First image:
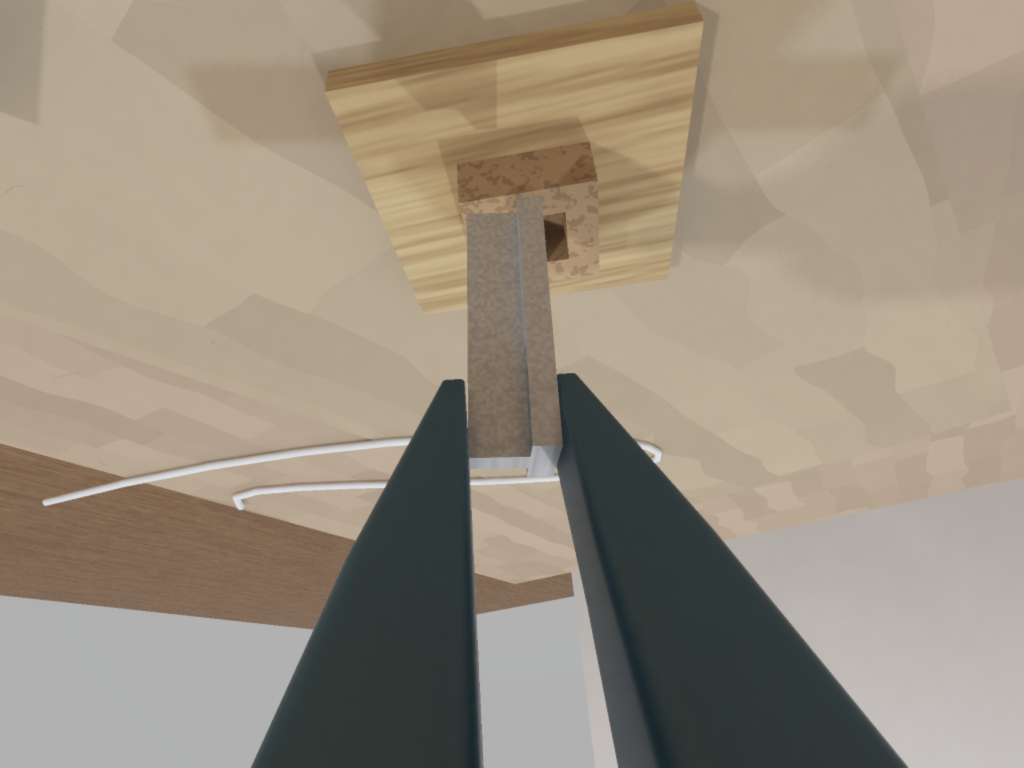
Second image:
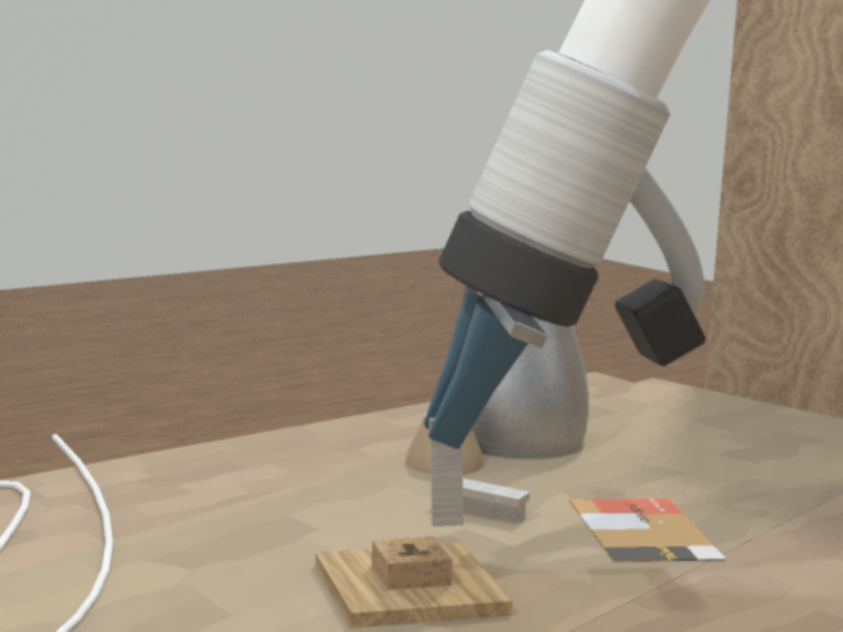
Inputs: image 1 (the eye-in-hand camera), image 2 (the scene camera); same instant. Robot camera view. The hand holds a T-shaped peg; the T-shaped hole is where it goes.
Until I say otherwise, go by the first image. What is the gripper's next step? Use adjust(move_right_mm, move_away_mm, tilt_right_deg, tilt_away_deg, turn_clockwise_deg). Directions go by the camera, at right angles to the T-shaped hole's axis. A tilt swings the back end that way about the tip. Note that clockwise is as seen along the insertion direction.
adjust(6.0, 16.4, 2, -3, -10)
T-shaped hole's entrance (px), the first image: [534, 241]
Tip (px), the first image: [502, 222]
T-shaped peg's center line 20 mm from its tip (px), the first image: [506, 311]
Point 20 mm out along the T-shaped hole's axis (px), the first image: [544, 314]
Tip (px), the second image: [446, 521]
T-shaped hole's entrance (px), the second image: [411, 549]
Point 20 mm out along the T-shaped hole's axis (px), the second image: [413, 505]
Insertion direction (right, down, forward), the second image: [-0.04, 0.98, 0.20]
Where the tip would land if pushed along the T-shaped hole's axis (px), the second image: [445, 543]
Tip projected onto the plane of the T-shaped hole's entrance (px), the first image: [499, 185]

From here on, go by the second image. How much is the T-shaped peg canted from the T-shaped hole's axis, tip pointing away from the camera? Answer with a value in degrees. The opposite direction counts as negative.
-1
